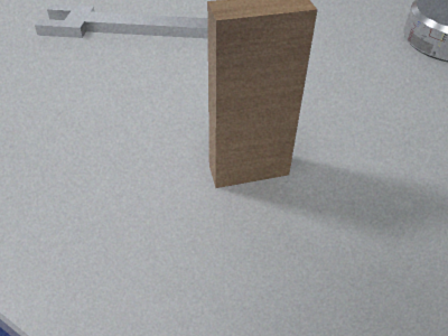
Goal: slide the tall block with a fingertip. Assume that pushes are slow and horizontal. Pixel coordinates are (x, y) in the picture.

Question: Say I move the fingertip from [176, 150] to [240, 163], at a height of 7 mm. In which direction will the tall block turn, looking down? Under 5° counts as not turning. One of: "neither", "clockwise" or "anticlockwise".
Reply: anticlockwise
